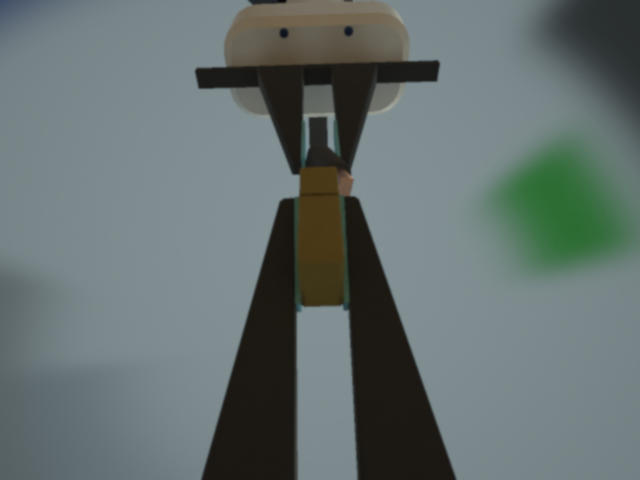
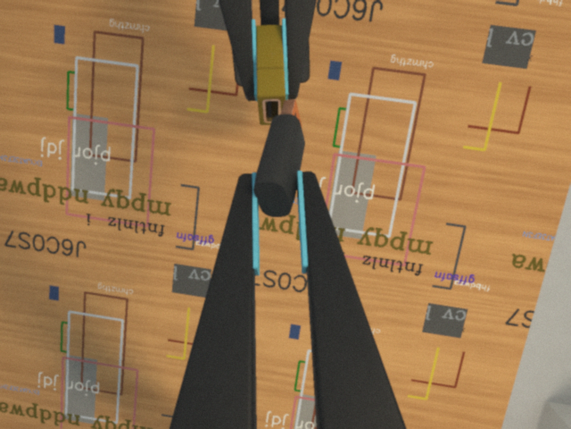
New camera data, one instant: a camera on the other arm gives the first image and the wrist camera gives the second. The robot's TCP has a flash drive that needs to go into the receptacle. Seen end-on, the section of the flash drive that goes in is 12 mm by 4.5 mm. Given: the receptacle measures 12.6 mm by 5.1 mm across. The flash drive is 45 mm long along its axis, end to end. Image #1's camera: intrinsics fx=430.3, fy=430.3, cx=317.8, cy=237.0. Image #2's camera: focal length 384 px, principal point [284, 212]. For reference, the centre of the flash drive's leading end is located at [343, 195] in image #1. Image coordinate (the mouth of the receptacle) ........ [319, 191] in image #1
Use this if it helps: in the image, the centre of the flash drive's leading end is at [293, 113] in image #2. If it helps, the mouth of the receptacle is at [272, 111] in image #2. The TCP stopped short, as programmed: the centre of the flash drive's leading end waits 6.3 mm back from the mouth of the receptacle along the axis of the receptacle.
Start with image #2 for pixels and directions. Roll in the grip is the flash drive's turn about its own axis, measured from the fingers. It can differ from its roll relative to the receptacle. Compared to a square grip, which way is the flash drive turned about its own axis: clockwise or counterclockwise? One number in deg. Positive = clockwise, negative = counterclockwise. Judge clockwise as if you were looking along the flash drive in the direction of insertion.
-13
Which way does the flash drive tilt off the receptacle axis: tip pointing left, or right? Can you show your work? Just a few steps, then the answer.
Tip at [293, 113]
30 mm back along its center line: [280, 166]
If it were straight, that would be at [297, 184]
The difference has a component of 16.3 px left
At about 2.98 px/mm, that's 16.3 / 2.98 = 5.5 mm
Its back end leans asin(5.5 / 30) = 11° that way, so its tip points right
Final answer: Right
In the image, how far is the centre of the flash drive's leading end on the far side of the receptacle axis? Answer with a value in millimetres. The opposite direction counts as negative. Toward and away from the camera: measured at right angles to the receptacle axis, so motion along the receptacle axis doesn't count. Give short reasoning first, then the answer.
Image #2: tip at [293, 113], receptacle at [272, 111]
Image #1: tip at [343, 195], receptacle at [319, 191]
Let g be the gap along the axis, d the offset away from image #2's camera, and s the offset to the right in image #2
s ≈ 8.2 mm
In image #2 it looks 0.9 mm out along the axis: 0.79 g + 0.62 d - 0.02 s = 0.9
In image #1 it looks -1.5 mm out along the axis: 0.59 g + 0.81 d - 0.02 s = -1.5
Solving: g = 6.2 mm, d = -6.1 mm
Final answer: -6.1
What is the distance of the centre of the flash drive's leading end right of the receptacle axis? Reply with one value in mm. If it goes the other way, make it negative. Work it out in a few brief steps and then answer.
Tip at [293, 113], receptacle at [272, 111]
Gap along the axis ≈ 6.3 mm
Pushed straight in, it lands at [292, 99]
Its miss has a component of 21.0 px right
Scale that way ≈ 2.56 px/mm
Offset = 21.0 / 2.56 = 8.2 mm
Final answer: 8.2
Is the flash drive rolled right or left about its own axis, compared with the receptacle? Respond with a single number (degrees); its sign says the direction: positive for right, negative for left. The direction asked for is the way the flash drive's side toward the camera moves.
-15
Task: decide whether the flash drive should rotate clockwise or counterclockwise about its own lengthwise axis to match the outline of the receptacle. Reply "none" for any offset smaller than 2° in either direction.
Clockwise
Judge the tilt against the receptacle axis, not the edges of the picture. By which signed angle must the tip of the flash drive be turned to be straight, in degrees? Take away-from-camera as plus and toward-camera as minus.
-18°
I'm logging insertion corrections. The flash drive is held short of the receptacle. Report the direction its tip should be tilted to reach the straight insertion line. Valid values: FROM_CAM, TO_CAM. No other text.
TO_CAM
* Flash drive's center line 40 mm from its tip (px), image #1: [319, 165]
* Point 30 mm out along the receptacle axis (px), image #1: [317, 141]
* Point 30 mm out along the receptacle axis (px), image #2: [274, 178]
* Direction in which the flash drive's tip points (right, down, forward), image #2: [0.15, -0.74, 0.65]
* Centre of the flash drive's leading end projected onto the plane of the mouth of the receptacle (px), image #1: [345, 207]
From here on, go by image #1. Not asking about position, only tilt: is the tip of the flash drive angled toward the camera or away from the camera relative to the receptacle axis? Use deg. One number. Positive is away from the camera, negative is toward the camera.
-17
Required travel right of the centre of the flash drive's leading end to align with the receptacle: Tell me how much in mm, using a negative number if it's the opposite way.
-7.7
